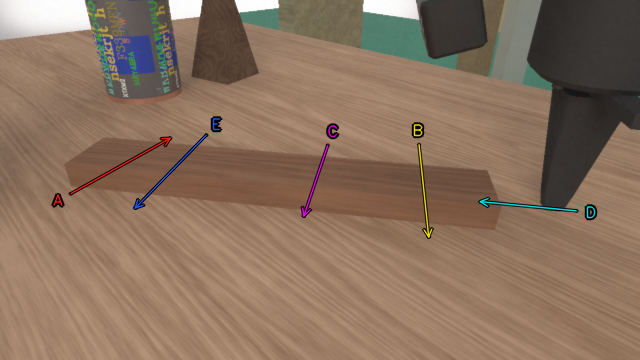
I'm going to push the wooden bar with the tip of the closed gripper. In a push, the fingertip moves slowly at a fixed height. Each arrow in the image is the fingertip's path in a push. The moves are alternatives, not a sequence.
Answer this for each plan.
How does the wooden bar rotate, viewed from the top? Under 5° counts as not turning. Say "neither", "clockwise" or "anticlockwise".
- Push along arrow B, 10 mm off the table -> clockwise
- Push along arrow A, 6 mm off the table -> clockwise
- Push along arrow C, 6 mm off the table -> clockwise
